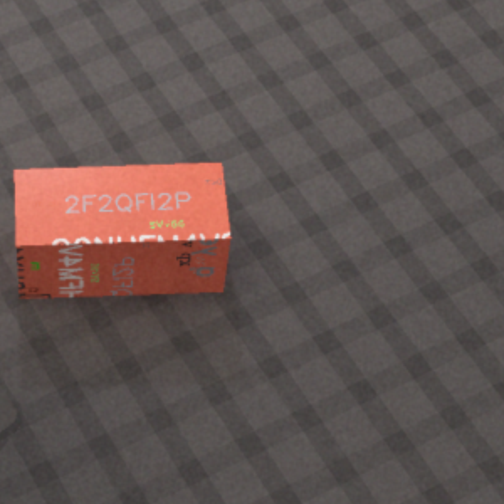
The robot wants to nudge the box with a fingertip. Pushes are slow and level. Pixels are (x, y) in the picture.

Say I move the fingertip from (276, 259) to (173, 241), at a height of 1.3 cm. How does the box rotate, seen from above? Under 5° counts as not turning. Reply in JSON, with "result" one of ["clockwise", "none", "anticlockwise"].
{"result": "none"}
